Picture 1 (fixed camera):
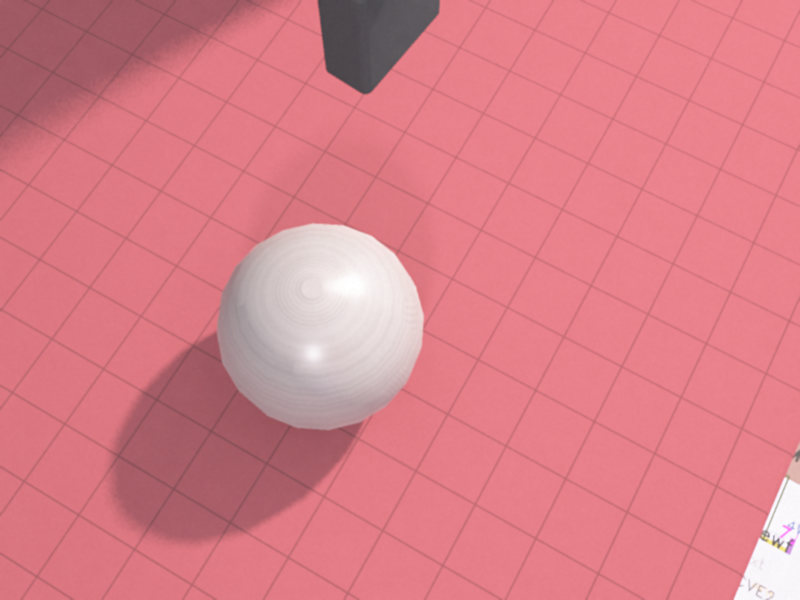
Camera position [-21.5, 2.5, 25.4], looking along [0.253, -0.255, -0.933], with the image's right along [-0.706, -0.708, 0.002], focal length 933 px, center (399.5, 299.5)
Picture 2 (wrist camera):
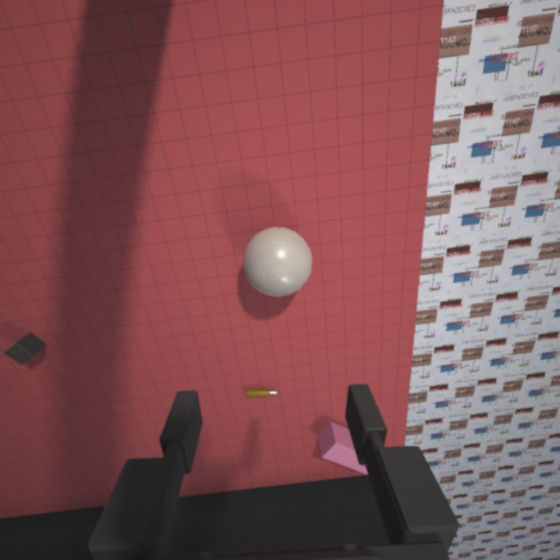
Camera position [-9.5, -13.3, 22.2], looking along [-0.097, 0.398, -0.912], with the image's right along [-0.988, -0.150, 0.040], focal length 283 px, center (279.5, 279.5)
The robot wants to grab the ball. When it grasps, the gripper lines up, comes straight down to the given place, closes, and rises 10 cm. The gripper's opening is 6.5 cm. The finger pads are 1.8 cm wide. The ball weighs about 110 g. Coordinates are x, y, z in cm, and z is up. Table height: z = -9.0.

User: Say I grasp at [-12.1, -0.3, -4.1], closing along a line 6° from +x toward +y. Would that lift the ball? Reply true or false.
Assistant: false
